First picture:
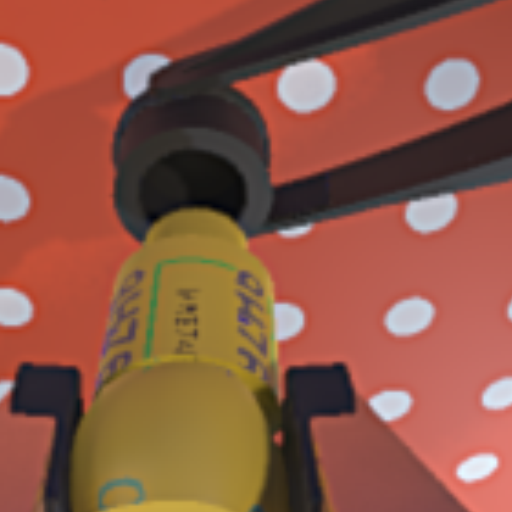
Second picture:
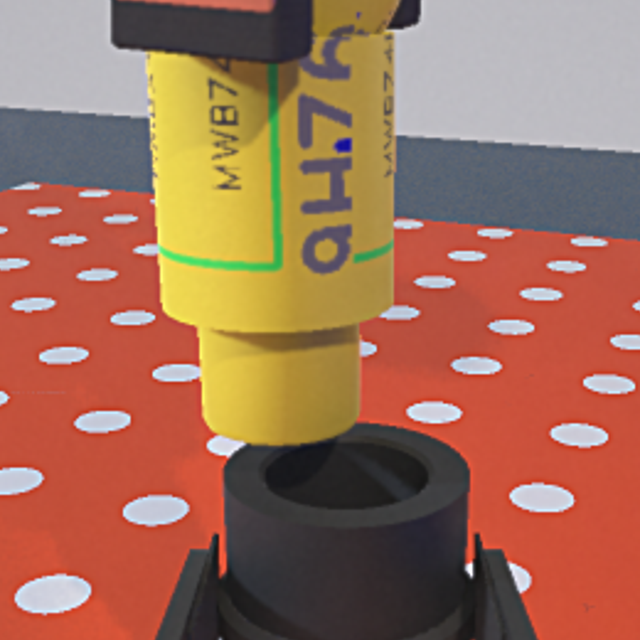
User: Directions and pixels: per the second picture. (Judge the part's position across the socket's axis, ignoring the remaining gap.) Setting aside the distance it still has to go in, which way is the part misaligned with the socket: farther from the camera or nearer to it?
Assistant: Farther
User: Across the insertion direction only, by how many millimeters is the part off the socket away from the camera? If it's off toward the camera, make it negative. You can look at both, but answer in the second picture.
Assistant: +2 mm
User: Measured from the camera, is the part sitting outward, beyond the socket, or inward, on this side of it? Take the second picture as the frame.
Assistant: Outward
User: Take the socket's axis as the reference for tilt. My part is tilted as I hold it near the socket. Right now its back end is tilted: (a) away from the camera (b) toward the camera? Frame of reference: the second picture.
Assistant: a
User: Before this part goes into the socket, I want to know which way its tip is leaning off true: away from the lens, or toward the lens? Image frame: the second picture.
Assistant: Toward the lens
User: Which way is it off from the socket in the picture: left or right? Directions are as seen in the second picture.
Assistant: Left
